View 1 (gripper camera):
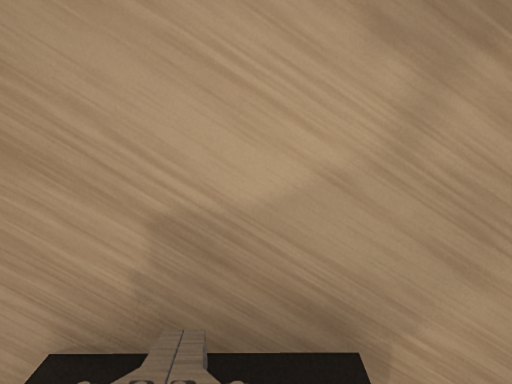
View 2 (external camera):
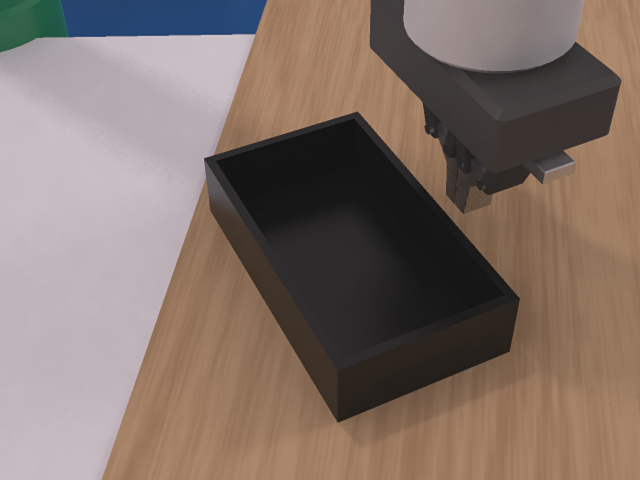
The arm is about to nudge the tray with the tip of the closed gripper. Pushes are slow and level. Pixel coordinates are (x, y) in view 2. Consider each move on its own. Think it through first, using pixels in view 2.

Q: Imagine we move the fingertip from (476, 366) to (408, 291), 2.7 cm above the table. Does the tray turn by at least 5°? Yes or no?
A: Center of mass: (348, 258)
Looking along the push, its line passes 0.2 cm right of the center of mass.
That leaves almost no lever to turn it.
Answer: No

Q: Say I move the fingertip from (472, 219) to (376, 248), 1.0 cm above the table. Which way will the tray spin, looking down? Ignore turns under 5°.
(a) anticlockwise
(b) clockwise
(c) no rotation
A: Center of mass: (348, 258)
Looking along the push, its line passes 0.1 cm right of the center of mass.
That leaves almost no lever to turn it.
Answer: c

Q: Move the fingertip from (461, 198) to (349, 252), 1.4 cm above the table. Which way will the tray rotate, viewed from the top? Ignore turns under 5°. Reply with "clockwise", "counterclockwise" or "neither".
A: Center of mass: (348, 258)
The line of the push goes through the center of mass.
That leaves almost no lever to turn it.
Answer: neither

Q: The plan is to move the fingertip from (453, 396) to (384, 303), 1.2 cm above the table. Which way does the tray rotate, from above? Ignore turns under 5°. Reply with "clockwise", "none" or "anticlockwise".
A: Center of mass: (348, 258)
The line of the push goes through the center of mass.
That leaves almost no lever to turn it.
Answer: none

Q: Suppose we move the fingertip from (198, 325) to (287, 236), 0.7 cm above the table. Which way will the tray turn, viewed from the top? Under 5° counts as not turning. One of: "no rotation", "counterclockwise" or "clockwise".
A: Center of mass: (348, 258)
Looking along the push, its line passes 3.2 cm left of the center of mass.
Pushing on the left turns it clockwise.
Answer: clockwise
